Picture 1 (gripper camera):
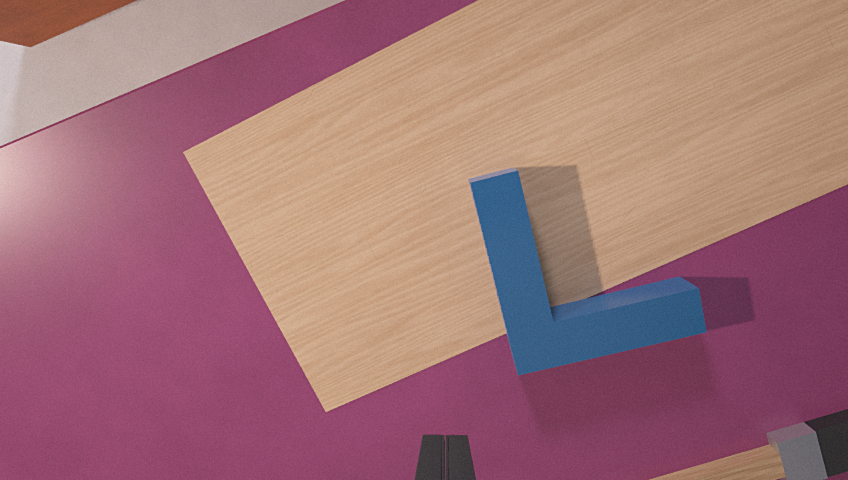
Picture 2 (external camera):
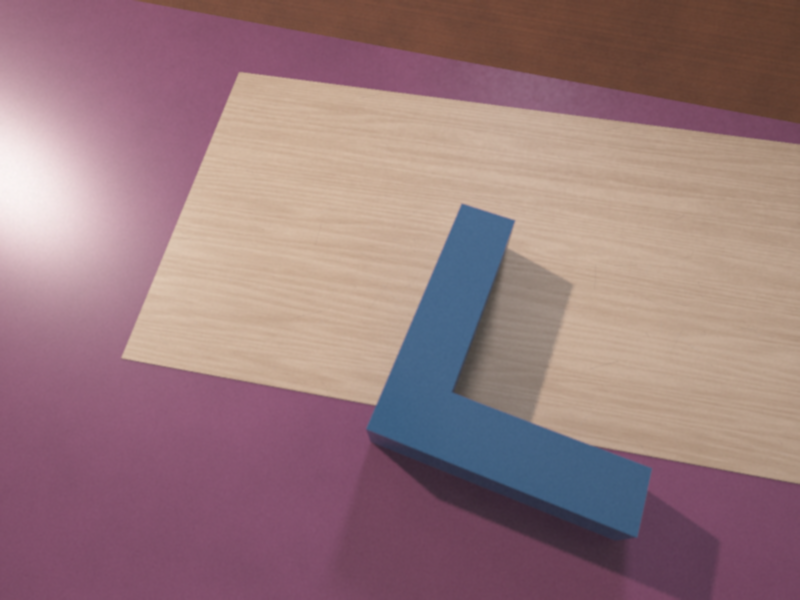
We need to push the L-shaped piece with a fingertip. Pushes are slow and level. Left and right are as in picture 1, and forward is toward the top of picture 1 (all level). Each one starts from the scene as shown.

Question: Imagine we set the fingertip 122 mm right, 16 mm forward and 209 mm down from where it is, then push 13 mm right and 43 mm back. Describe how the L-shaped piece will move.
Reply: It slides, and turns clockwise by about 20° (seen from above).

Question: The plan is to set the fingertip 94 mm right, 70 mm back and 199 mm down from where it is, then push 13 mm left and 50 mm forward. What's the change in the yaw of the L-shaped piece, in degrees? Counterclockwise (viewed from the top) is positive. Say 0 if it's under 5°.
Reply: 0

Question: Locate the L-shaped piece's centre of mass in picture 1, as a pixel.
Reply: (560, 291)

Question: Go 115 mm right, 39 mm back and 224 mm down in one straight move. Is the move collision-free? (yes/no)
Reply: no

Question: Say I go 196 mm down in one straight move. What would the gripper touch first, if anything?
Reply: Nothing

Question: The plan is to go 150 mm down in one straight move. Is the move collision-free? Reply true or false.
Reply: true

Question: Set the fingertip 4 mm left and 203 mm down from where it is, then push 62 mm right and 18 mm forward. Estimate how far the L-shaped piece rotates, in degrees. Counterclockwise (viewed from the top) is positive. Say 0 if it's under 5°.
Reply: -19

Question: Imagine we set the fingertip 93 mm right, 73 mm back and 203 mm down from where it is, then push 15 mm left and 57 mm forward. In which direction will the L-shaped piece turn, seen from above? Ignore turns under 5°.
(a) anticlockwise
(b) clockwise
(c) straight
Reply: c

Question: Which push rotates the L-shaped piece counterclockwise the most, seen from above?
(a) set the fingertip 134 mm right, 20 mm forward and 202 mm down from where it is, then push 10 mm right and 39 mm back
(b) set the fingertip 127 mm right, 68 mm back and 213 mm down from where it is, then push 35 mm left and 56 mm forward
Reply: (b)
